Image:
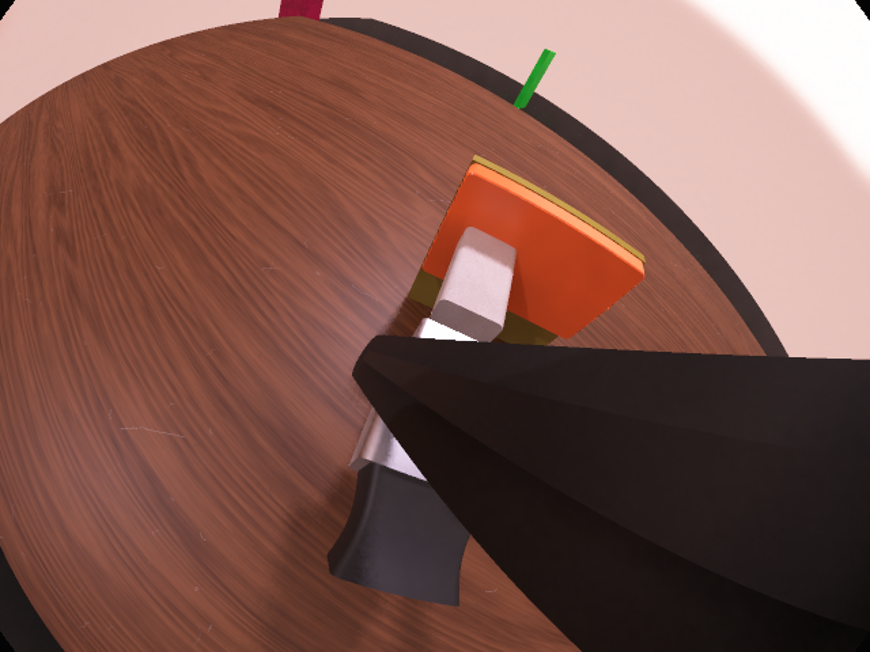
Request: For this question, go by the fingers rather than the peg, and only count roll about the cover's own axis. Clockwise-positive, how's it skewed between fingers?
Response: -17.1°
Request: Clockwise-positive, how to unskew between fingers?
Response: +17.1°
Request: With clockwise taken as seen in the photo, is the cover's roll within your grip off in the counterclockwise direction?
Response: Yes
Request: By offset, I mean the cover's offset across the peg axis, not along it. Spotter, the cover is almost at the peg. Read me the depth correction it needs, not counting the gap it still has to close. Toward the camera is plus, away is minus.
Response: -2 mm
